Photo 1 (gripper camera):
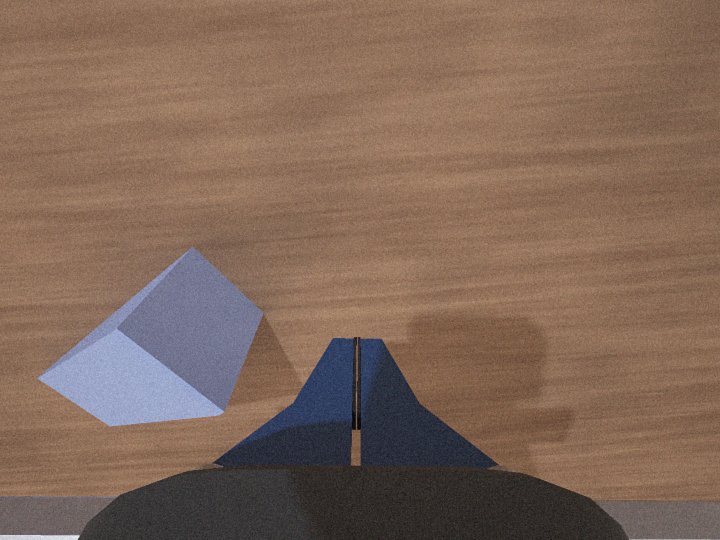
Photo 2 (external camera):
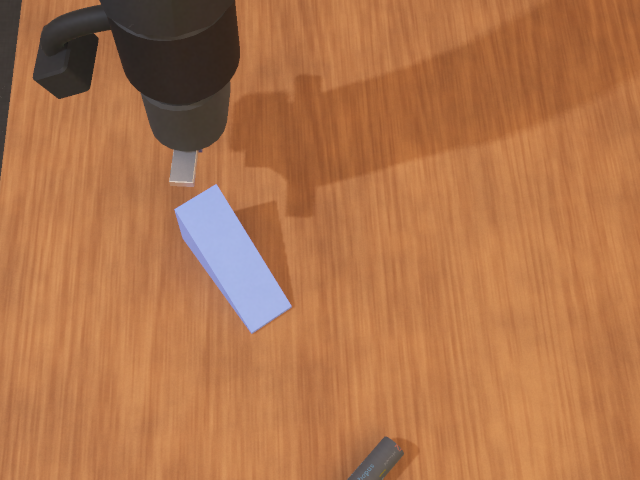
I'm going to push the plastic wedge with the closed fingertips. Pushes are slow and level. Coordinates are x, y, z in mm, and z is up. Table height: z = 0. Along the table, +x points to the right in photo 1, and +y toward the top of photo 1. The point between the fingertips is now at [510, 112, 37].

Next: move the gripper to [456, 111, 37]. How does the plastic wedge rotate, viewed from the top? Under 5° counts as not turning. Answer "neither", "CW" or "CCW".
CCW

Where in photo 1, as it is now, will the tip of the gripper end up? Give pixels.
[140, 350]

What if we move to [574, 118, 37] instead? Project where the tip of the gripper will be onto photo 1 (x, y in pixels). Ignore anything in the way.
[622, 326]

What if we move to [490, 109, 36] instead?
[281, 352]

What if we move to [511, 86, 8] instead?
[360, 353]

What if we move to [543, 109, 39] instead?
[491, 361]

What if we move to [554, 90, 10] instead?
[488, 348]
